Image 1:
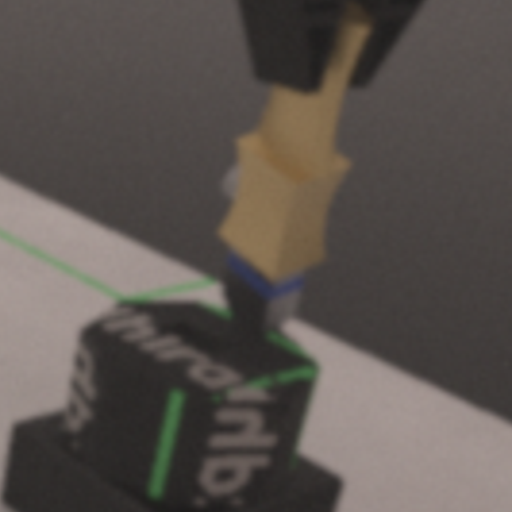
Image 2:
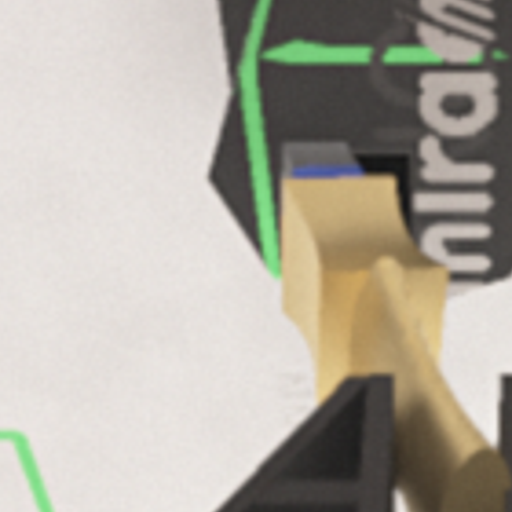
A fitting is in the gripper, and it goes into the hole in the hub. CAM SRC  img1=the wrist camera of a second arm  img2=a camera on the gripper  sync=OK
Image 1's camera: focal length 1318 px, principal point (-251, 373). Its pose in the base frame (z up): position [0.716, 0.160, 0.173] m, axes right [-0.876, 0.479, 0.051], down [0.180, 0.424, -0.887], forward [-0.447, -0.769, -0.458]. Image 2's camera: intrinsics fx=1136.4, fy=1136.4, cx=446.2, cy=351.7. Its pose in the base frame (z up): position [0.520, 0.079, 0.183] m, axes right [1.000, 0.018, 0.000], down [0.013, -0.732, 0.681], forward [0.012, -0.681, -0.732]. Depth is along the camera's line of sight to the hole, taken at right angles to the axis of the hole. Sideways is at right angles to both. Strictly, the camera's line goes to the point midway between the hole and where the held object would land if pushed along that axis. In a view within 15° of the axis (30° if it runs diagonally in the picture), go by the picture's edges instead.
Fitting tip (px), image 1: (251, 326)
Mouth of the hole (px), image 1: (194, 335)
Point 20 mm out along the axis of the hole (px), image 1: (215, 244)
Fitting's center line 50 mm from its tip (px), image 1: (300, 120)
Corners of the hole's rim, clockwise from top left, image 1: (155, 325), (184, 318), (234, 345), (205, 352)
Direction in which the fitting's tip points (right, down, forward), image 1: [0.09, 0.71, 0.70]
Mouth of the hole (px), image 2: (378, 200)
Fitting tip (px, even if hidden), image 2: (304, 174)
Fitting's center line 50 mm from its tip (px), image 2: (397, 382)
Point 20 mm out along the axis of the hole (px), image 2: (371, 299)
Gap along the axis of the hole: 0.003 m
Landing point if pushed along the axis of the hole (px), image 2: (306, 161)
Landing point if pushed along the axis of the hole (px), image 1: (248, 339)

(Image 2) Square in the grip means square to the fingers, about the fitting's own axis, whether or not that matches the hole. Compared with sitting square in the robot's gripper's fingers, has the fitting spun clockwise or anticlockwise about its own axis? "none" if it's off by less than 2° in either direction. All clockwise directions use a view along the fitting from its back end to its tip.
Clockwise

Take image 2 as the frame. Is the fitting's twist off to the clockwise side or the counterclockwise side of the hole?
clockwise

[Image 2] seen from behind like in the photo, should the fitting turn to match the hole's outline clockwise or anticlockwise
anticlockwise

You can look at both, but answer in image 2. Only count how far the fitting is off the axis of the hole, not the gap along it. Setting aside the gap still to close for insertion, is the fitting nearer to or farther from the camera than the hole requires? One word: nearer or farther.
nearer

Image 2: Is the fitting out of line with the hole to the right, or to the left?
left

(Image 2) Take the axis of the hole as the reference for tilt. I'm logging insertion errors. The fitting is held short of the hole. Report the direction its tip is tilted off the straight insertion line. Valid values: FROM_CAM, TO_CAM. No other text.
FROM_CAM

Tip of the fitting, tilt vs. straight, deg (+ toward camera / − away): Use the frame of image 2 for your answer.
-13.7°

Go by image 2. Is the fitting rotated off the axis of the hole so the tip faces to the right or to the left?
Left

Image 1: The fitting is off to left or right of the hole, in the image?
Right

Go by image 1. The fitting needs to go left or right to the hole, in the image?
Left
